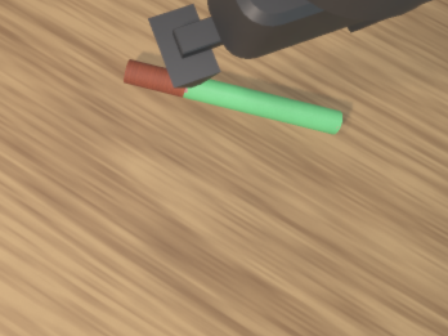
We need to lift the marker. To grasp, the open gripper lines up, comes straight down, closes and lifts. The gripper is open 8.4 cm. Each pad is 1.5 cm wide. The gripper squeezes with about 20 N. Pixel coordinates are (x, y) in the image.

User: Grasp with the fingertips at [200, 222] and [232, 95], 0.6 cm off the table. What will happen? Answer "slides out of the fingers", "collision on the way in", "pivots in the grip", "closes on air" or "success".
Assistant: collision on the way in
